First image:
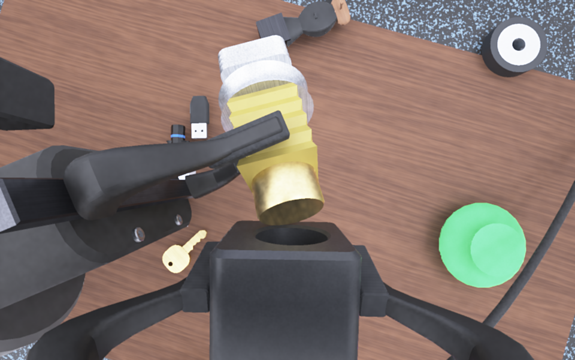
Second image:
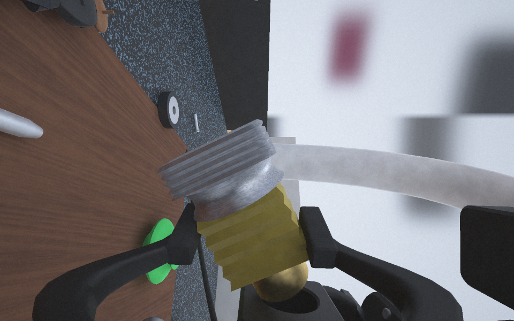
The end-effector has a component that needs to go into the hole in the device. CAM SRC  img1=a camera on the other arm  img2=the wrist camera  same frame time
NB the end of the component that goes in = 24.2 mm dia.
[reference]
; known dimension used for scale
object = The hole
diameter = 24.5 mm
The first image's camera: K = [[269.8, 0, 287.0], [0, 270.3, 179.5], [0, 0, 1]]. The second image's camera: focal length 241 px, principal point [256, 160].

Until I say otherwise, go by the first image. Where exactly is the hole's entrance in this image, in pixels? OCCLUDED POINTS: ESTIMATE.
[291, 233]
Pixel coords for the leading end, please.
[291, 212]
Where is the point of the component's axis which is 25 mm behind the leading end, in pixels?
[277, 154]
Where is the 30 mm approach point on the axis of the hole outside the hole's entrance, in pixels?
[293, 144]
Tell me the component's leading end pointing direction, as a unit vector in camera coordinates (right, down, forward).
[0.22, 0.86, -0.45]
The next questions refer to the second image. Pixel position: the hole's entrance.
[288, 295]
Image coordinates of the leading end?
[283, 279]
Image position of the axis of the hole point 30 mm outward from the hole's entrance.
[294, 225]
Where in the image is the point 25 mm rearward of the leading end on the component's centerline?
[258, 231]
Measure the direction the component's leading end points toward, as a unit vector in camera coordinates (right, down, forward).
[0.43, 0.89, 0.18]
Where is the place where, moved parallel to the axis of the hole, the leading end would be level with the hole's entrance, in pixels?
[281, 295]
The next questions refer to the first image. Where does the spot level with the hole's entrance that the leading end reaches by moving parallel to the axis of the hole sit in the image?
[291, 231]
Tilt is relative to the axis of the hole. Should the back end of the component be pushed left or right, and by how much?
Right, 14°
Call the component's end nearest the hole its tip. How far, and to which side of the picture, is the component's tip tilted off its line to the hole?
14° to the right
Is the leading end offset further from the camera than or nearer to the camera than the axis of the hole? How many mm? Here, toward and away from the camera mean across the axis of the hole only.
3.0 mm further
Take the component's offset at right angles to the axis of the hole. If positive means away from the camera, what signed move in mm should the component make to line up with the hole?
-3.0 mm
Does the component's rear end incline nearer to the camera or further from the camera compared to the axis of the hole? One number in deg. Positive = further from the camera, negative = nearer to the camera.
+31
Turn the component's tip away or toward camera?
away
